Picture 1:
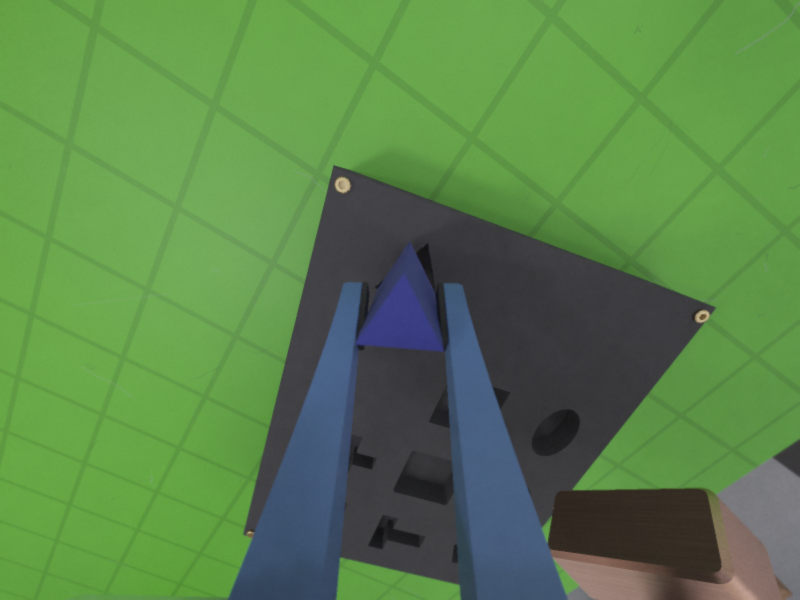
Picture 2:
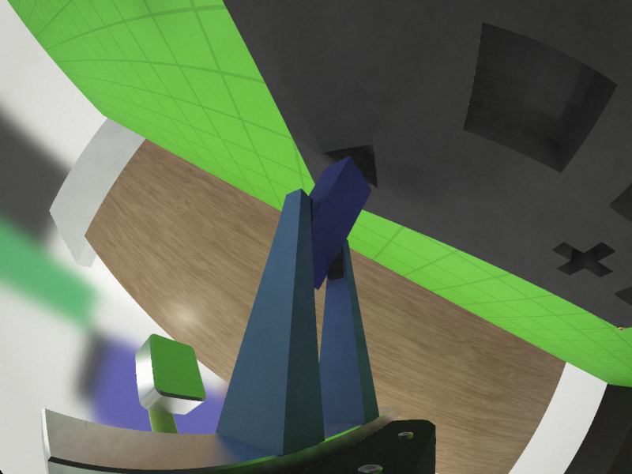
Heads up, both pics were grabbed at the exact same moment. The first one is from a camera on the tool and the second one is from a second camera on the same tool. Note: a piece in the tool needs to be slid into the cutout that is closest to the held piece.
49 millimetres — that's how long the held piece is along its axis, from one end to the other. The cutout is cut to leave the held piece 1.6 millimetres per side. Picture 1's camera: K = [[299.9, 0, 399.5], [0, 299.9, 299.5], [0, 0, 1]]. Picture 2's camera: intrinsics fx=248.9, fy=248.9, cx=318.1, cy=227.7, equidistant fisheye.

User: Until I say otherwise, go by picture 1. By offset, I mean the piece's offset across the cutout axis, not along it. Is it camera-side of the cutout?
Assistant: Yes.

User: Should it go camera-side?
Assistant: No.

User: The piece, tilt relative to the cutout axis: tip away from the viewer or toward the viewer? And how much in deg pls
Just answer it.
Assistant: away, 1 deg

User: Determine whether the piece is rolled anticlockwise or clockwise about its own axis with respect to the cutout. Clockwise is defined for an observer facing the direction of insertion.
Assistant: anticlockwise

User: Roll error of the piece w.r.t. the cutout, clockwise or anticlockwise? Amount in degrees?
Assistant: anticlockwise, 16 deg
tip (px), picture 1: (407, 274)
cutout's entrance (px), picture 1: (413, 281)
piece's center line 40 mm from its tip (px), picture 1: (402, 311)
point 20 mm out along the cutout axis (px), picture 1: (414, 297)
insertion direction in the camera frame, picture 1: [0.02, -0.36, 0.93]
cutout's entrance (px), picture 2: (356, 163)
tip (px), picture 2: (348, 172)
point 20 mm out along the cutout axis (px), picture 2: (333, 201)
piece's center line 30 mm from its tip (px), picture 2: (314, 232)
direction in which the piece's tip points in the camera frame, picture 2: [0.48, -0.85, 0.20]
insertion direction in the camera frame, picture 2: [0.49, -0.83, 0.24]
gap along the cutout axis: 3 mm
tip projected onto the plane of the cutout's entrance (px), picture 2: (351, 166)
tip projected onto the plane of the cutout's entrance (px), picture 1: (407, 272)

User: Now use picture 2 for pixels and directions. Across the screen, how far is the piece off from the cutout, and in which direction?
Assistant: 1 mm to the left

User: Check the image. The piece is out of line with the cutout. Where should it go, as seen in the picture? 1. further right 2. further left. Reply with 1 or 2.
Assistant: 1
